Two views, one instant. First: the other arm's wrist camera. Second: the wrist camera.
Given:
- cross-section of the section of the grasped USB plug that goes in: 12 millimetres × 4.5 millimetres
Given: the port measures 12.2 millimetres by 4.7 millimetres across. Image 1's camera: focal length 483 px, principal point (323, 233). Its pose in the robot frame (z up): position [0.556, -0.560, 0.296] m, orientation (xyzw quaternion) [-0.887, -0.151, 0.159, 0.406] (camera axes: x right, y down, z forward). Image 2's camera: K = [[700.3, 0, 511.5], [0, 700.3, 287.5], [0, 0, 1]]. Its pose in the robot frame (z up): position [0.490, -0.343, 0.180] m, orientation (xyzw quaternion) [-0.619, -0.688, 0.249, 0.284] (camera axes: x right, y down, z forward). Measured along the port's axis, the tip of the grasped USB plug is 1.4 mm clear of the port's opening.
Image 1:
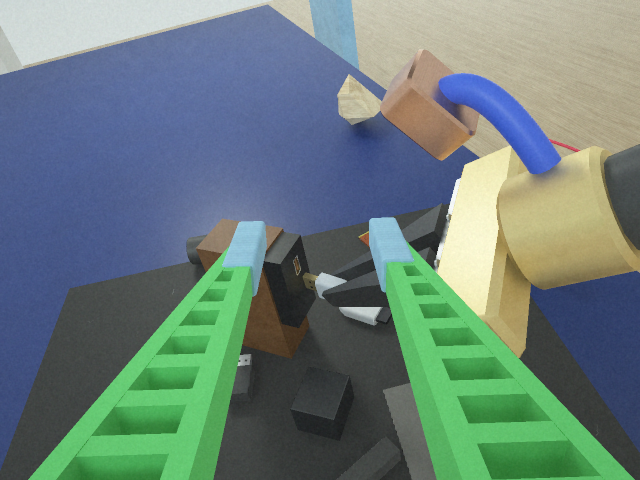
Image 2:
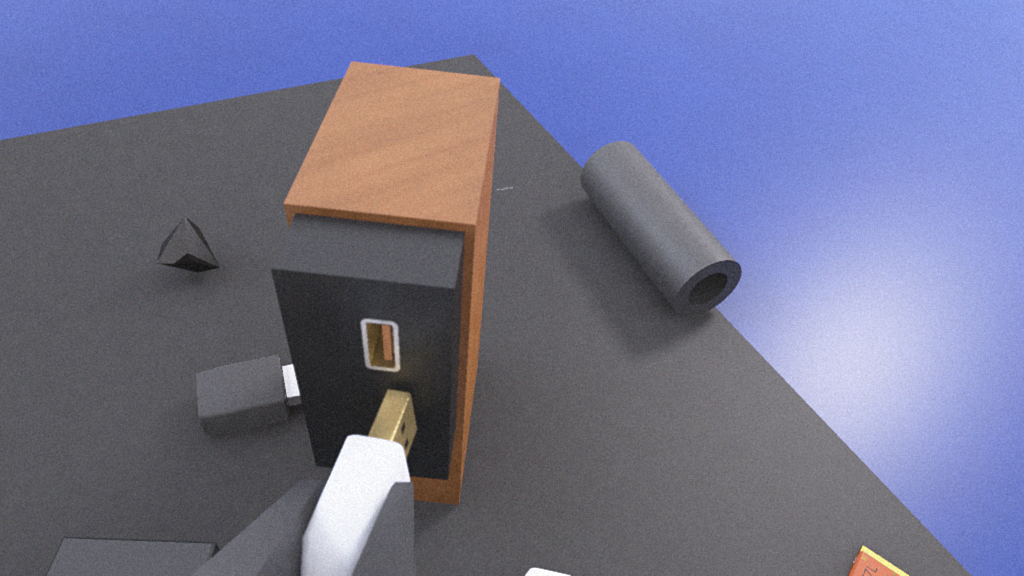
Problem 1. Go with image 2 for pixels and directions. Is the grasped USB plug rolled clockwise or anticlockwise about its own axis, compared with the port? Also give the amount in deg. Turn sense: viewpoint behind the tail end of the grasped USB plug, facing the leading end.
anticlockwise, 5°
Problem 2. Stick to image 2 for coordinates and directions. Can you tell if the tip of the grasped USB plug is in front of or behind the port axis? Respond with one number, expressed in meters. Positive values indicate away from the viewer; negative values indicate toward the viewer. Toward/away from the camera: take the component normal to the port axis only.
0.016
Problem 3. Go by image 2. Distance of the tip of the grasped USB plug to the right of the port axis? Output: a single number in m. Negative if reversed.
0.007
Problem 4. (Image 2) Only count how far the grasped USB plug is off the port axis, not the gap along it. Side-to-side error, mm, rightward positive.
7 mm
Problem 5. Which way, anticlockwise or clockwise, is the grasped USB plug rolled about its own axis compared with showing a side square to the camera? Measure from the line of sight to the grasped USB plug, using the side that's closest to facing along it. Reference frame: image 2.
anticlockwise
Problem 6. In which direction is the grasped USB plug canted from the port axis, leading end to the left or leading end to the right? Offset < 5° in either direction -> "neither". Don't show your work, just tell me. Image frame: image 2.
right
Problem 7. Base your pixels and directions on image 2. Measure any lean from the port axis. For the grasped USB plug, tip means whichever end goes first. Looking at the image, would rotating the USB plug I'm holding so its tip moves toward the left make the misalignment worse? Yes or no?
No
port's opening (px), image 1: (297, 265)
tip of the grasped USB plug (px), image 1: (305, 280)
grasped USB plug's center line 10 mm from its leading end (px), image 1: (317, 284)
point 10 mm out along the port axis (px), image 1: (310, 268)
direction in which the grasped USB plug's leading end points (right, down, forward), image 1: [-0.84, -0.23, 0.49]
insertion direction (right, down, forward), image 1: [-0.90, -0.14, 0.40]
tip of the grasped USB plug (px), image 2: (403, 409)
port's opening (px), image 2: (381, 346)
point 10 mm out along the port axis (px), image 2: (368, 392)
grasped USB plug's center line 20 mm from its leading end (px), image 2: (366, 503)
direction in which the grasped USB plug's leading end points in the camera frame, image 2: [0.21, -0.69, 0.69]
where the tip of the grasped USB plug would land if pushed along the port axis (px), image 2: (404, 403)
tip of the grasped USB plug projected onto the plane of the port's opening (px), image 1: (304, 279)
